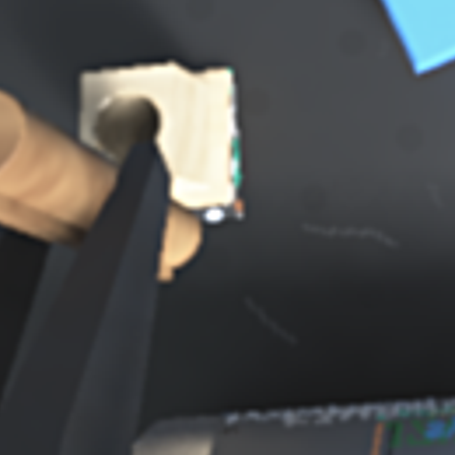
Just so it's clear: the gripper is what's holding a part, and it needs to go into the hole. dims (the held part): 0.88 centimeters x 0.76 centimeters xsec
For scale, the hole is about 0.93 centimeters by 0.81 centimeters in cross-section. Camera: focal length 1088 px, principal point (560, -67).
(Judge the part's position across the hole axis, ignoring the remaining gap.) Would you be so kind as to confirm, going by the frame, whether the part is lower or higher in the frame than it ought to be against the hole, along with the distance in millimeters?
Lower, 10.9 mm
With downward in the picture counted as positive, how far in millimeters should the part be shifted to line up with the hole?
-10.9 mm
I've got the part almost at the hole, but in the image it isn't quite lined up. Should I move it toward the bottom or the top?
top
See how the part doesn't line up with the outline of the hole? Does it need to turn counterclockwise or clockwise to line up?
counterclockwise
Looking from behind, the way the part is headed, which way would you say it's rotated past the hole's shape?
Clockwise.
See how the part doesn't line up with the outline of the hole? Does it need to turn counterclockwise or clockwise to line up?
counterclockwise
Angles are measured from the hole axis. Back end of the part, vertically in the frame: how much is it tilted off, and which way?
6°, up
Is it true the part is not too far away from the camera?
Yes
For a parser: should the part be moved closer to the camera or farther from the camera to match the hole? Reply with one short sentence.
It should be moved farther from the camera.
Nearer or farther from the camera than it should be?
nearer
